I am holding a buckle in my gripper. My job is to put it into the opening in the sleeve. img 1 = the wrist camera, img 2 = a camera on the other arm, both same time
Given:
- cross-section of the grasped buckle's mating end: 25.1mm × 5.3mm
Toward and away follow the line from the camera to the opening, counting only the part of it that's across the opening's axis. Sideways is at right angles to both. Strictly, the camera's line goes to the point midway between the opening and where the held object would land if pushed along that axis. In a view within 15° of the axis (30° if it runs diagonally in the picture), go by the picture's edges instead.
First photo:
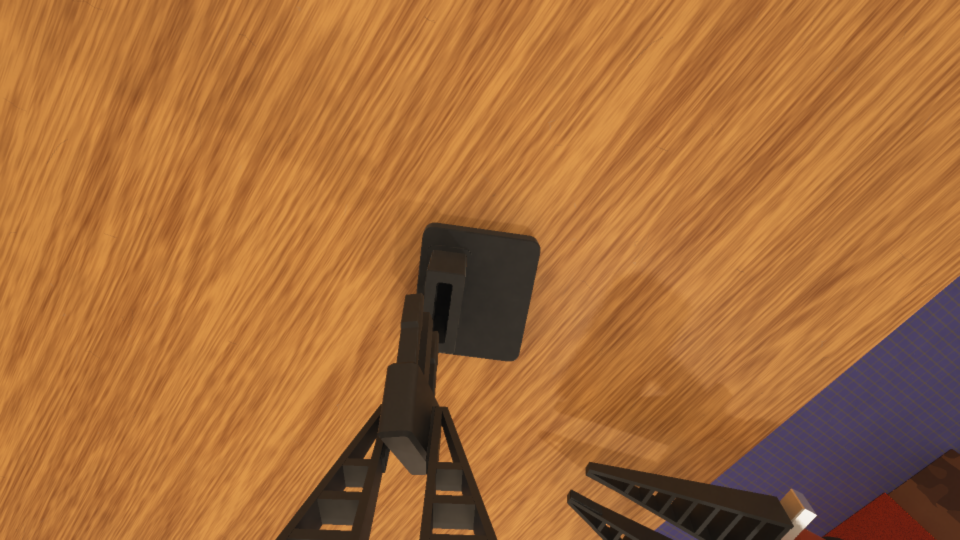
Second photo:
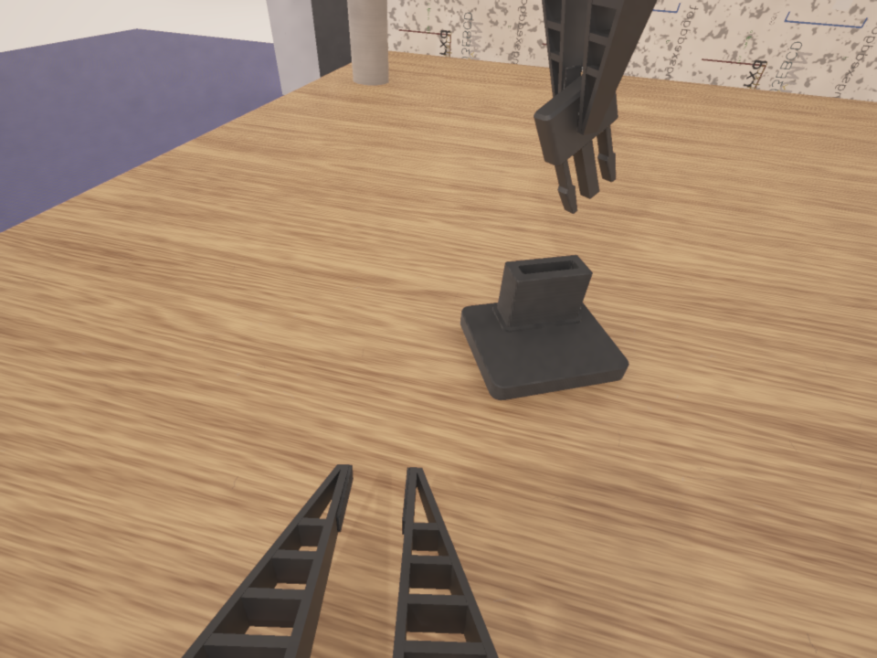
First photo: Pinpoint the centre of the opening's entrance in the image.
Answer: (440, 313)
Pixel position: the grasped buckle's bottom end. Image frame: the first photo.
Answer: (423, 316)
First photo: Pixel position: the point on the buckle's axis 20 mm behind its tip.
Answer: (417, 374)
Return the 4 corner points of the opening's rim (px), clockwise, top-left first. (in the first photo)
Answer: (436, 281), (453, 284), (444, 343), (429, 342)
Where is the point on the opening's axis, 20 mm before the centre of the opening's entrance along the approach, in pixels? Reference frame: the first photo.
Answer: (436, 339)
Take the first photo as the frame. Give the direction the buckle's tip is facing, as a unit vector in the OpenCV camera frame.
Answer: [0.00, -0.74, 0.67]
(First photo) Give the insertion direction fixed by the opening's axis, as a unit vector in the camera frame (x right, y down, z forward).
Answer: [0.00, -0.34, 0.94]
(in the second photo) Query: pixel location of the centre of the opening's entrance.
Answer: (548, 267)
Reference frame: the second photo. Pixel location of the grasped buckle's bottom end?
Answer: (590, 194)
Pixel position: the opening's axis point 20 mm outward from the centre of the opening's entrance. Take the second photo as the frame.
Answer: (560, 224)
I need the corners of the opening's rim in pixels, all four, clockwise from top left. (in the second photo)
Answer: (517, 265), (573, 260), (580, 268), (523, 274)
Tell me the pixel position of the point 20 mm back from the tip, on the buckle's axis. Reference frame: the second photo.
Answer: (582, 150)
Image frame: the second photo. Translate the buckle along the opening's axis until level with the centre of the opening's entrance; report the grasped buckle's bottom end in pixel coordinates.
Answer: (571, 257)
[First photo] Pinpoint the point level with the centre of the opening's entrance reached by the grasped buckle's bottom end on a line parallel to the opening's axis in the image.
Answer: (431, 281)
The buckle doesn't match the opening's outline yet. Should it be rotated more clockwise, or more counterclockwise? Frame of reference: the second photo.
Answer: It should be rotated more clockwise.
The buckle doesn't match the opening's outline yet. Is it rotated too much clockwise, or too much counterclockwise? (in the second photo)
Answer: It's rotated too much counterclockwise.
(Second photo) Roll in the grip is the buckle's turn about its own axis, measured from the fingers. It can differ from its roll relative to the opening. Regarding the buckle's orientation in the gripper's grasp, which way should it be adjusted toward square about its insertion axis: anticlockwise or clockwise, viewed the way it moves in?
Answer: Clockwise
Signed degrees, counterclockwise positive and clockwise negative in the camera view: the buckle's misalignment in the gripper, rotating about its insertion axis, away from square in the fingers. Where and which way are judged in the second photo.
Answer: 11.6°
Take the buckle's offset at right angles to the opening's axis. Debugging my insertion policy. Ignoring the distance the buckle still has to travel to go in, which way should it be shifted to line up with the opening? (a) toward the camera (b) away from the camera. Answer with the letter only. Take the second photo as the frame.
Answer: a
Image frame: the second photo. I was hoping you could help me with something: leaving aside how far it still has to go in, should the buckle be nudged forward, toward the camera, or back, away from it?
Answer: forward
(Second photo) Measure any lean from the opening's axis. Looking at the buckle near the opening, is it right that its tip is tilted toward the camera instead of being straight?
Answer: No
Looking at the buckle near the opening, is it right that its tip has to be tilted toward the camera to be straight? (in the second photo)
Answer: Yes
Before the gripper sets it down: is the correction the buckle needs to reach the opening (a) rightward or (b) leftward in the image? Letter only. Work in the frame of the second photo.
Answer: b
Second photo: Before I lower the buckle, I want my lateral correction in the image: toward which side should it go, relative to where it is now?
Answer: The left.
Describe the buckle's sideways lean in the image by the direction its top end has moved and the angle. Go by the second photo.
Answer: Left, 20.1°
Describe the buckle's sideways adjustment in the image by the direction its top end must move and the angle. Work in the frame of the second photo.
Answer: Right, 20.1°
